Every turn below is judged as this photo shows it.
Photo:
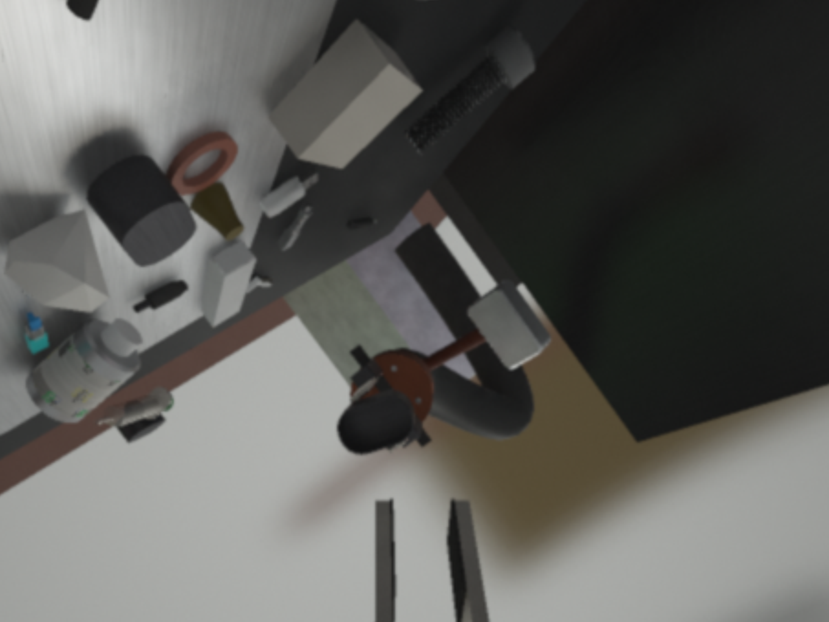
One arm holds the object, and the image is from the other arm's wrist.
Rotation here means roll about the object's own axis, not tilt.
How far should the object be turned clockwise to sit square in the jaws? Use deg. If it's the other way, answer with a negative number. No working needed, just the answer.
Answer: -17
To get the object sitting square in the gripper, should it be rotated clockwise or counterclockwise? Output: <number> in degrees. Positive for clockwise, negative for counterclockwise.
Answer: -17
